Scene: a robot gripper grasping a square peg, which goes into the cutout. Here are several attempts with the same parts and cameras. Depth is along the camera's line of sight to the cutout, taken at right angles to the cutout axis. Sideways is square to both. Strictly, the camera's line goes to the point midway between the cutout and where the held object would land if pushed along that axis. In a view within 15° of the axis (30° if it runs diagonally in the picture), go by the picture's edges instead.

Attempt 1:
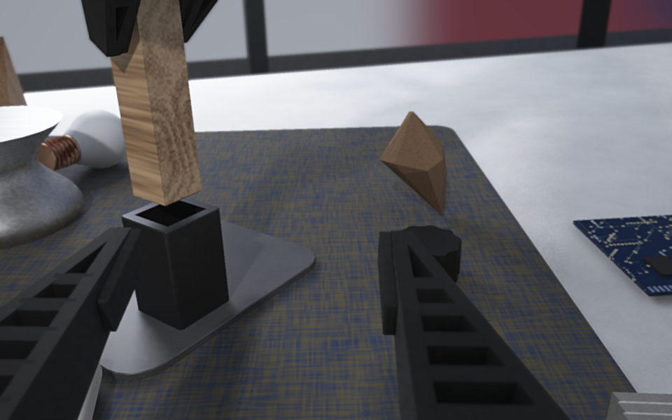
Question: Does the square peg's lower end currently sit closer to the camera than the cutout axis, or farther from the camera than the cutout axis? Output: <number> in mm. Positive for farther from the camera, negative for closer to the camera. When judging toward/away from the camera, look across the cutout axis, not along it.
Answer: 0
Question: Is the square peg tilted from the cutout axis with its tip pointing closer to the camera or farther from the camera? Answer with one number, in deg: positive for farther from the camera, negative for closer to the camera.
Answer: 0
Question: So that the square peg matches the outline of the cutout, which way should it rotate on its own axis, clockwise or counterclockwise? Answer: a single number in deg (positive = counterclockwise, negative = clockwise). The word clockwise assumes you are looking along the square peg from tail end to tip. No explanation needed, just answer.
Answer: 0
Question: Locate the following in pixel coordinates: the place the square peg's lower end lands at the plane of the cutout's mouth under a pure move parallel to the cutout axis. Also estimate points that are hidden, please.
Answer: (170, 211)

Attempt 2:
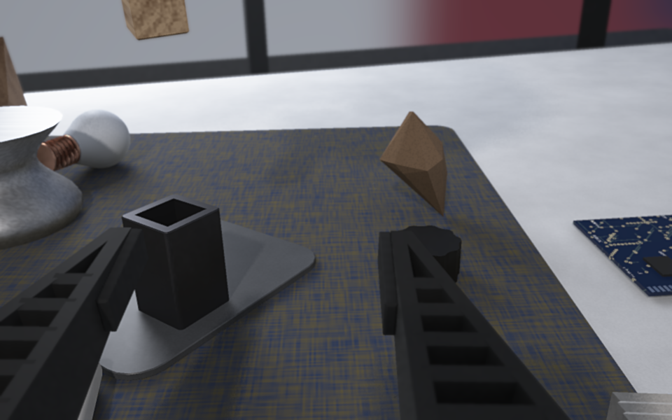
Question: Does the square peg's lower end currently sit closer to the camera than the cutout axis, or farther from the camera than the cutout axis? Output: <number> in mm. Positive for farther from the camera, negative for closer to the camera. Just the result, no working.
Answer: 3
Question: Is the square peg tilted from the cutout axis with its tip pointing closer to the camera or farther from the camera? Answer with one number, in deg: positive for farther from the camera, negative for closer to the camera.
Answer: 7
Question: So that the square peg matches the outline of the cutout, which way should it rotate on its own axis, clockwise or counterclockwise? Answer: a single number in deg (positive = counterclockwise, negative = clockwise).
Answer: 28
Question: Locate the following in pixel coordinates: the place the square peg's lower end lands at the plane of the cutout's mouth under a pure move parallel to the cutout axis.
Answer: (181, 206)

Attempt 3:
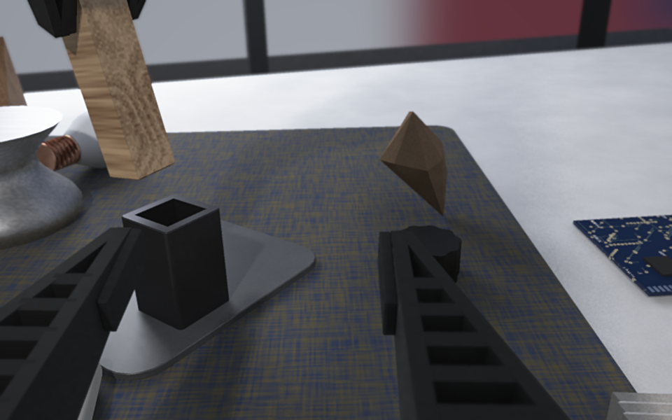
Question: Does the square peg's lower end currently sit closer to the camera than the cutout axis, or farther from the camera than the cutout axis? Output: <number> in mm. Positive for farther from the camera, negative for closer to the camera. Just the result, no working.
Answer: 9
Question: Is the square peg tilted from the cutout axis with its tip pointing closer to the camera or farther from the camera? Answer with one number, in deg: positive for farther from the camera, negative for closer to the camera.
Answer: -4
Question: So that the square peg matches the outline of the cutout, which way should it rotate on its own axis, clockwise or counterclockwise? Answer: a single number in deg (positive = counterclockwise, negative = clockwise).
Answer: 0
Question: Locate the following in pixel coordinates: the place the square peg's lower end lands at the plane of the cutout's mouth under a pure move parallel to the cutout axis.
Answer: (148, 204)

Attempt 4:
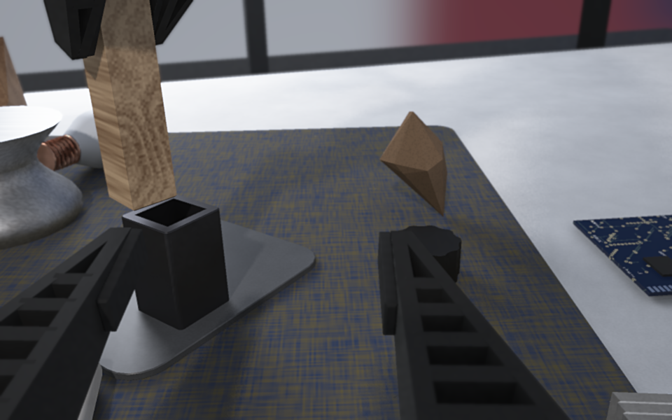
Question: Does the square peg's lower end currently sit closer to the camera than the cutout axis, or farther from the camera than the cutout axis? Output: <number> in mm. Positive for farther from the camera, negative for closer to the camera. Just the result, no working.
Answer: -1
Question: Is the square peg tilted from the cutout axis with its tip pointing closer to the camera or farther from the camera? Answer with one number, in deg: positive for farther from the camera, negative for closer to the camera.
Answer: 1
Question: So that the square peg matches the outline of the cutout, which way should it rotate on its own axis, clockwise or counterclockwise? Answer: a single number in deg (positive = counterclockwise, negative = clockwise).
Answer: 9
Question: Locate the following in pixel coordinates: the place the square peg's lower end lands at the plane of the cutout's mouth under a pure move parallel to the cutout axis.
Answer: (146, 216)

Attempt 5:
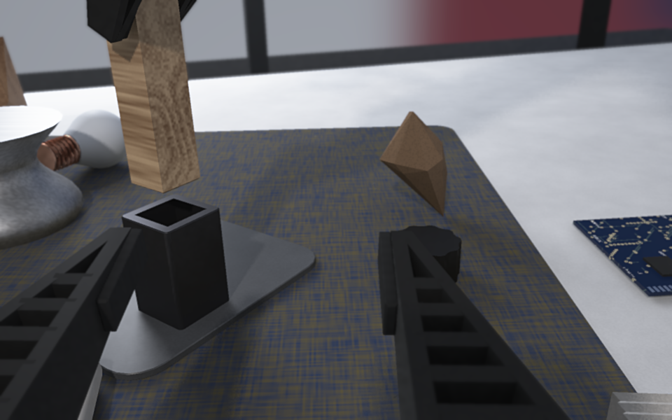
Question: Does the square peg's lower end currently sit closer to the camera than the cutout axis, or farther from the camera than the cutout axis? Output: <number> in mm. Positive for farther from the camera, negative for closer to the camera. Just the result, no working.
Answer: 0
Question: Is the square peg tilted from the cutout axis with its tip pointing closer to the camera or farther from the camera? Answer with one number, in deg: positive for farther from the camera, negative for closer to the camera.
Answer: 0
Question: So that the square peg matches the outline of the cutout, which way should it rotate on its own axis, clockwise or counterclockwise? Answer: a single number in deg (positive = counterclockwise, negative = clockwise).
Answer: 0
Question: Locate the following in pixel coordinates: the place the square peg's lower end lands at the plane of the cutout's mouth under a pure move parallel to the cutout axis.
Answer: (170, 211)

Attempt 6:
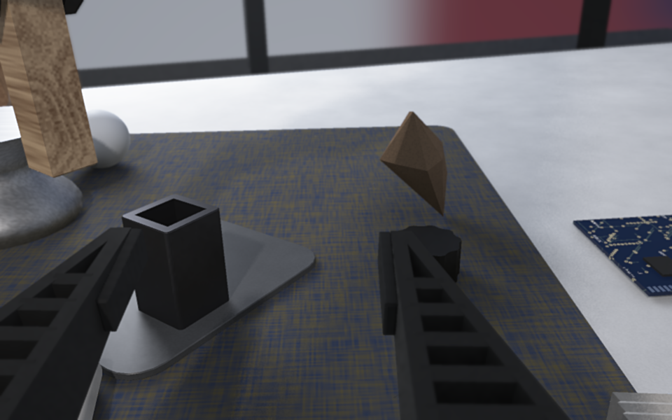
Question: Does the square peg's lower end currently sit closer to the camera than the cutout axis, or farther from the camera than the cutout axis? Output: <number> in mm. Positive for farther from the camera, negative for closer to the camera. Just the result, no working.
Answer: 15
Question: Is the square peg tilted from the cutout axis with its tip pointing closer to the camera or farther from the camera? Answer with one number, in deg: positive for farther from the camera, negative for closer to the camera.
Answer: 0
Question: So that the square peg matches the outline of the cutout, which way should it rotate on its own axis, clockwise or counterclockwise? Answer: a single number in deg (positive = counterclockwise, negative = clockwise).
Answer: 4
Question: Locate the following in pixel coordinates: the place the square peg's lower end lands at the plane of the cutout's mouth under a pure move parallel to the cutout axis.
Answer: (73, 210)

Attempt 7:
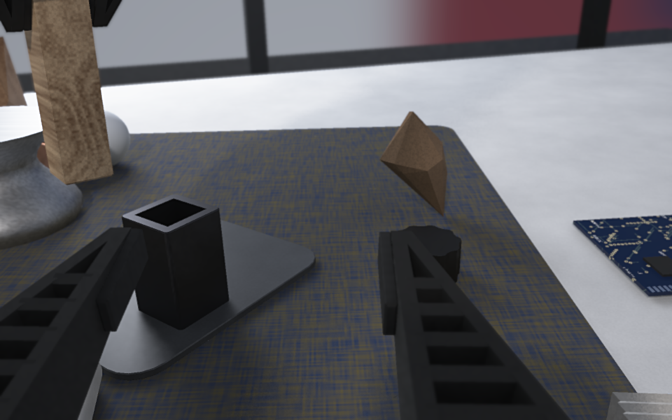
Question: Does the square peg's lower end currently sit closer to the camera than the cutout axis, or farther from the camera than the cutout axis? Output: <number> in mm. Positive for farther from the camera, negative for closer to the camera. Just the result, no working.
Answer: 15
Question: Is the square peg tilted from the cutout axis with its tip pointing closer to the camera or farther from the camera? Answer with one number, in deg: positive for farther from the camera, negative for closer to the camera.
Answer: -2
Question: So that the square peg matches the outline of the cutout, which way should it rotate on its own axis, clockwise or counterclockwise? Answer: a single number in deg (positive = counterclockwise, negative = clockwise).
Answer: 14
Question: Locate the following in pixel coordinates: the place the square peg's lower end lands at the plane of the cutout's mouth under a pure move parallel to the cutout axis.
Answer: (88, 207)

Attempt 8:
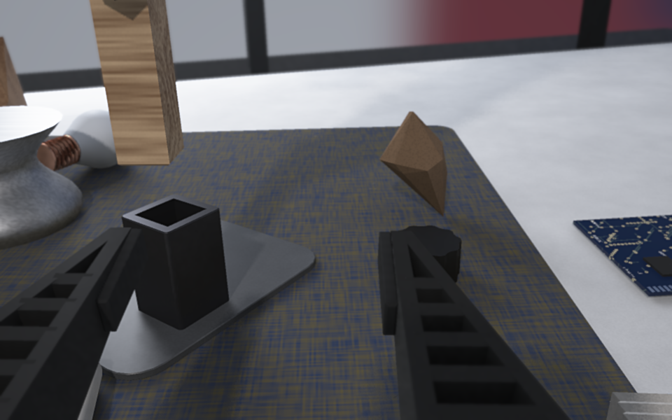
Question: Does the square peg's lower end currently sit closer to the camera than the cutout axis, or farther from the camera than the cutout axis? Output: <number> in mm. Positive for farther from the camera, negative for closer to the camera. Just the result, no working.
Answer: -8
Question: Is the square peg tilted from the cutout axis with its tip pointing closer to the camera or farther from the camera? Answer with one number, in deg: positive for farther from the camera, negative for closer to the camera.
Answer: 0
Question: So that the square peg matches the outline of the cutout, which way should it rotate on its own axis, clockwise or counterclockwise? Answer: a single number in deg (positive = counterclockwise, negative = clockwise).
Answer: -33
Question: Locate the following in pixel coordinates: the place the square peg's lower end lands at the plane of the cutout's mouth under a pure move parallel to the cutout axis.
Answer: (162, 223)
